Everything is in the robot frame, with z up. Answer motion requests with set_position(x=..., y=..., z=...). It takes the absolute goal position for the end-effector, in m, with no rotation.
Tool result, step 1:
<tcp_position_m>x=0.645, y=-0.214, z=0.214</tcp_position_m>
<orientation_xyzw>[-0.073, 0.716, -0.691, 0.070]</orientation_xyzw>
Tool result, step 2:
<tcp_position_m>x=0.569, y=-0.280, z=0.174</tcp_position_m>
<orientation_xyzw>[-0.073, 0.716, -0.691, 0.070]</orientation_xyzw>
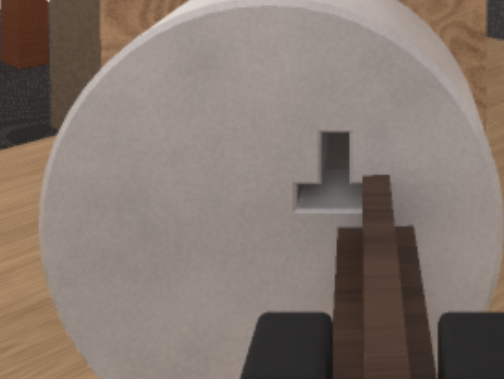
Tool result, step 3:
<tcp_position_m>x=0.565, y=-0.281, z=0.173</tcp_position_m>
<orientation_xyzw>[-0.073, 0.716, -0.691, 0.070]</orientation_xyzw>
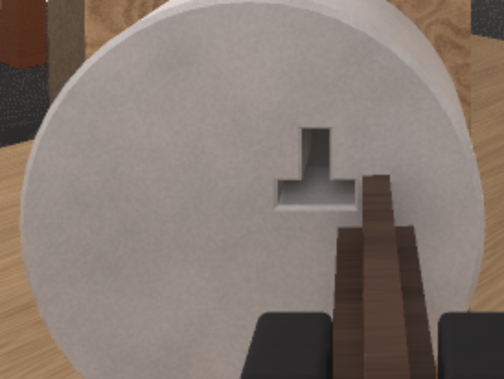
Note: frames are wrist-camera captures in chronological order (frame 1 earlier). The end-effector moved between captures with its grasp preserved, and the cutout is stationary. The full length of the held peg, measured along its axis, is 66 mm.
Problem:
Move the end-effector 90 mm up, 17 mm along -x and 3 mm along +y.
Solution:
set_position(x=0.548, y=-0.278, z=0.263)
